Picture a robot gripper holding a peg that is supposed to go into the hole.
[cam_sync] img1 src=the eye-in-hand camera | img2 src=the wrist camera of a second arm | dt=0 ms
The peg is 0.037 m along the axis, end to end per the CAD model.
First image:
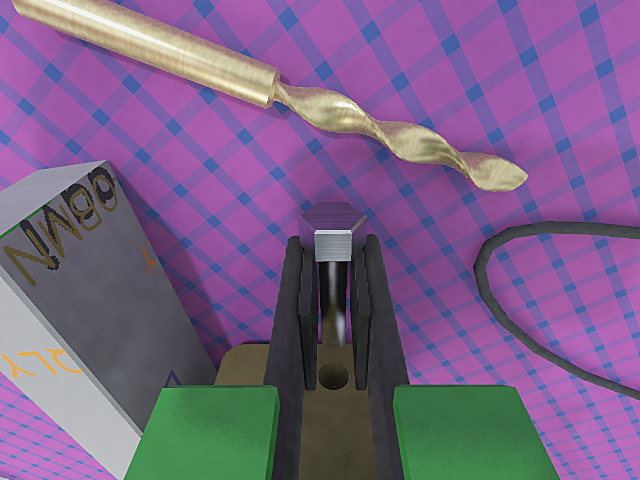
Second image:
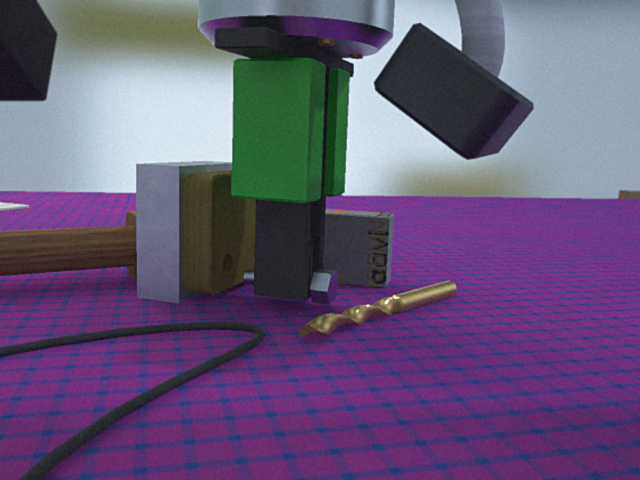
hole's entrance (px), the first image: (333, 375)
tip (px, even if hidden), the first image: (333, 340)
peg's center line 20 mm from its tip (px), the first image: (333, 281)
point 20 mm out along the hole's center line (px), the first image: (332, 321)
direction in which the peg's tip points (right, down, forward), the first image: [0.02, 0.83, 0.56]
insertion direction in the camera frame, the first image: [0.04, 0.83, 0.56]
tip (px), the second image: (246, 276)
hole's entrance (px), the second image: (227, 263)
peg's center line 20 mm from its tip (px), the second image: (292, 282)
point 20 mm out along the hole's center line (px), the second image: (273, 269)
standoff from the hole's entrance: 8 mm
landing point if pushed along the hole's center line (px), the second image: (227, 274)
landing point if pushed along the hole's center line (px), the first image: (333, 361)
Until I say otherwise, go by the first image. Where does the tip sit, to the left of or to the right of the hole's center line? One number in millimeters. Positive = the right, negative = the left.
0
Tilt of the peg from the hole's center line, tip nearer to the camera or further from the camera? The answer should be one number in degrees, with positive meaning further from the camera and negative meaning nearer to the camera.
0
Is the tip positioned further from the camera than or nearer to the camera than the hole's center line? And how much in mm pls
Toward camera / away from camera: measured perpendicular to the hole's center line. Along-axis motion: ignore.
4 mm further
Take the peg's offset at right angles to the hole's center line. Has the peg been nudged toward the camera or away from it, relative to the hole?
Away from it
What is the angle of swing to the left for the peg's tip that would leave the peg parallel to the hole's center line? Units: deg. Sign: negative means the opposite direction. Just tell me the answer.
-1
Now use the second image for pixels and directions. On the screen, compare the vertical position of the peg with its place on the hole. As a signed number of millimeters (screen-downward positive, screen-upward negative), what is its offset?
+4 mm
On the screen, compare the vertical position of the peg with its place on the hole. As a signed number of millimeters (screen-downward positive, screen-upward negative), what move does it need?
-4 mm
